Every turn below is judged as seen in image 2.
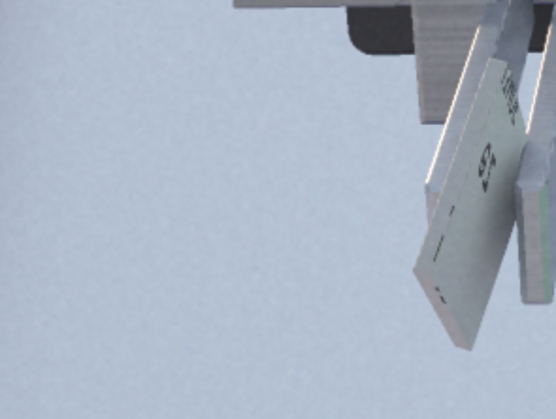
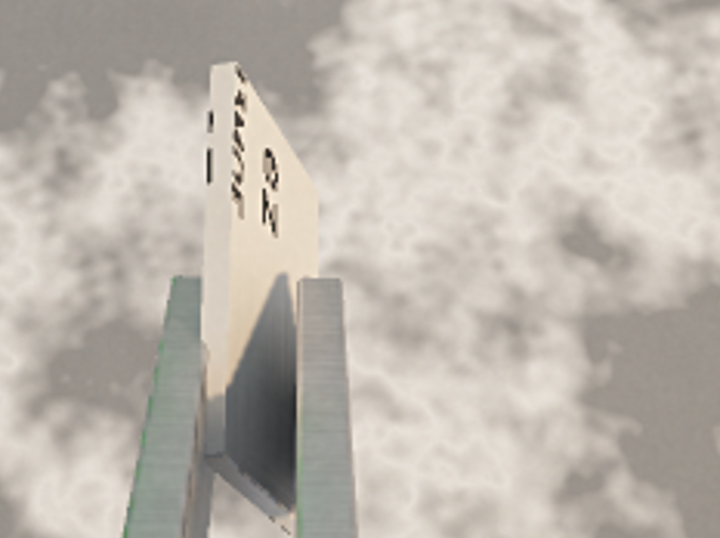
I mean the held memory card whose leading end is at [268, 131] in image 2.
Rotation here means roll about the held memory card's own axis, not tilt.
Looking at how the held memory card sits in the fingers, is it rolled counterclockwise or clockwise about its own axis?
counterclockwise
